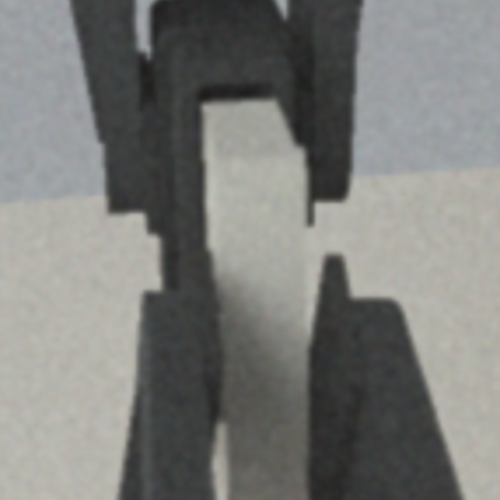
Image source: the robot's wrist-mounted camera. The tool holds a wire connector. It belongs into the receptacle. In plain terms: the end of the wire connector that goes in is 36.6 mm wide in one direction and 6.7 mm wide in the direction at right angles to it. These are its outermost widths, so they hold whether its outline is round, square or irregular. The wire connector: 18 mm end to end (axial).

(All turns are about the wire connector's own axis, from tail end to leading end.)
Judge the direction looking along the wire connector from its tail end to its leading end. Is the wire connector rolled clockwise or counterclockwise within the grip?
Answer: Counterclockwise
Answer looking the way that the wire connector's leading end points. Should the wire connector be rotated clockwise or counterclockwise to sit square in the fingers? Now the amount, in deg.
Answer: Clockwise, 5°
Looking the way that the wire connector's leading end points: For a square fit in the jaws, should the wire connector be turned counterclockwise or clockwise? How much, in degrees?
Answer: Clockwise, 5°
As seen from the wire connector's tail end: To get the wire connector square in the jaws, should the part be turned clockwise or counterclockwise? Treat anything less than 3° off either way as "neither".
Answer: Clockwise
